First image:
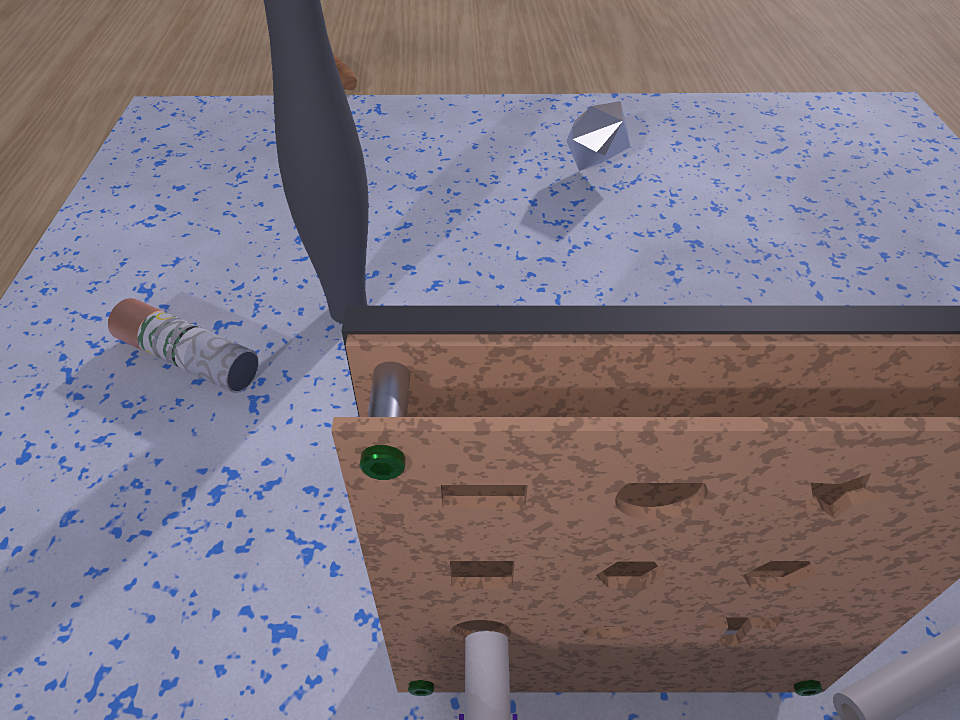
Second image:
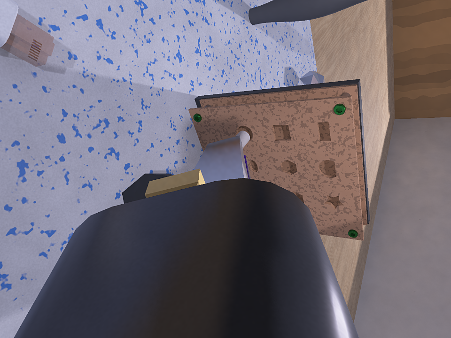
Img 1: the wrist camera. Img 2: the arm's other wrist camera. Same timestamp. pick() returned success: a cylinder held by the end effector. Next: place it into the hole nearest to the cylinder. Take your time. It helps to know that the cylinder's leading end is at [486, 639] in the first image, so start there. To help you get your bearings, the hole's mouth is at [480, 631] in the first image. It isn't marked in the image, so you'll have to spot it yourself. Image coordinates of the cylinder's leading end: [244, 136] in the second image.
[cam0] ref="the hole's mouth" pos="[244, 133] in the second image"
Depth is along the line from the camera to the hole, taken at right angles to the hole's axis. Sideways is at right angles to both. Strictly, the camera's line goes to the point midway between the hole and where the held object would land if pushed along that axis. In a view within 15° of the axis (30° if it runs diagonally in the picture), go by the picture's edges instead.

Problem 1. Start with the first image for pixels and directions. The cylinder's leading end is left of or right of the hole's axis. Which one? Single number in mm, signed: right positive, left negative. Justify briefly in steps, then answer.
Tip at [486, 639], hole at [480, 631]
Gap along the axis ≈ 1.4 mm
Pushed straight in, it lands at [486, 631]
Its miss has a component of 5.9 px right
Scale that way ≈ 5.49 px/mm
Offset = 5.9 / 5.49 = 1.1 mm
Answer: 1.1
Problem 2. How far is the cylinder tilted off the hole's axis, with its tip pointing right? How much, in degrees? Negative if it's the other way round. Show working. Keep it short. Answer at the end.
Tip at [486, 639]
10 mm back along its center line: [487, 698]
If it were straight, that would be at [487, 698]
The difference has a component of 0.1 px left
At about 5.85 px/mm, that's 0.1 / 5.85 = 0.0 mm
Its tail end leans asin(0.0 / 10) = 0° that way
Answer: 0
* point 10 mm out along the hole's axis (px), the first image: [481, 690]
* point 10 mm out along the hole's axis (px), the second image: [237, 142]
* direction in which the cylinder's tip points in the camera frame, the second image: [0.46, -0.57, 0.68]
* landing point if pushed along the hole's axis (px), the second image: [244, 135]
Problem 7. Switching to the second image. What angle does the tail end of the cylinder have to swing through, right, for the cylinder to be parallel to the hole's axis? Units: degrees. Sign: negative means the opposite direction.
0
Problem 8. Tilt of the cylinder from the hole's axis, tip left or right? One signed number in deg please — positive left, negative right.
0
